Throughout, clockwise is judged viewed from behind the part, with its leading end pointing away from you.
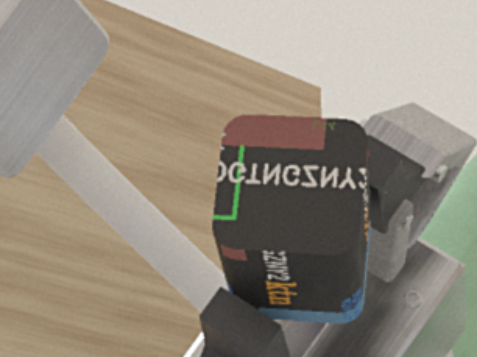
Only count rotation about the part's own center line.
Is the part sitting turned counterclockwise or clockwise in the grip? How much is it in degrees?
clockwise, 30°
